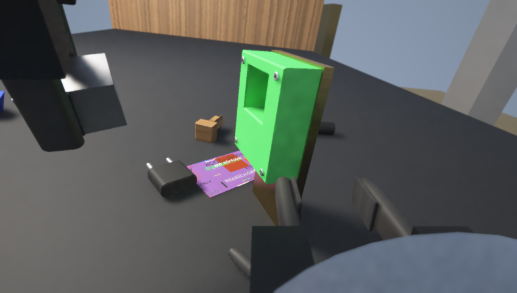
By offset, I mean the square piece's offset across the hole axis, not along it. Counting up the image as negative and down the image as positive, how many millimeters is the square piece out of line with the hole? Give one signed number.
-2.0 mm
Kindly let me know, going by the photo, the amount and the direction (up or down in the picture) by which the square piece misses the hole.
Up, 2.0 mm
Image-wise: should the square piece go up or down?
Down
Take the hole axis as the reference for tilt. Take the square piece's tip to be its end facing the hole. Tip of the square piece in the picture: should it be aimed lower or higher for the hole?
lower
